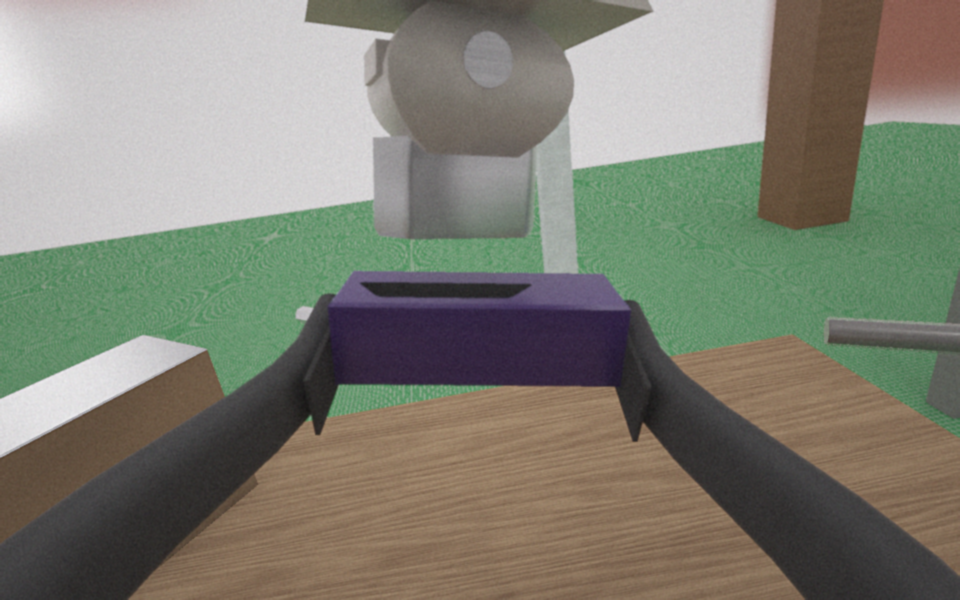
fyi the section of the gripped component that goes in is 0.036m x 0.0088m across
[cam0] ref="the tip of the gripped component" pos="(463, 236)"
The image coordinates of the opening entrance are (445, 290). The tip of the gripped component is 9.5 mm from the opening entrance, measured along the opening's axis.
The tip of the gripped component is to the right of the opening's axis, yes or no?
yes
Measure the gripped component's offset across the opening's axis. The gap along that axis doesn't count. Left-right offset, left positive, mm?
-4 mm
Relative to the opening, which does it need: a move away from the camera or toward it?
toward
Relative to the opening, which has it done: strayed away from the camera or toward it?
away
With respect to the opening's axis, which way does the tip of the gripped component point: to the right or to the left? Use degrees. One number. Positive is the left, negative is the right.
1
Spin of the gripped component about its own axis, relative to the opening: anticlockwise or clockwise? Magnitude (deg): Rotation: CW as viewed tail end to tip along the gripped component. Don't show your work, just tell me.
anticlockwise, 20 degrees
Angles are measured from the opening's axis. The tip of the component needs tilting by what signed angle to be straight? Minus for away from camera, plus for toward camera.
-8°
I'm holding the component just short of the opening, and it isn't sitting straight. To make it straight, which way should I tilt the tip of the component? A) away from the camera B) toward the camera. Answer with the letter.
A
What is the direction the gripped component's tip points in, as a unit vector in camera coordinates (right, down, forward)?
[-0.03, 0.97, 0.23]
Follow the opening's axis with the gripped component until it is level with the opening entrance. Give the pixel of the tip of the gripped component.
(463, 279)
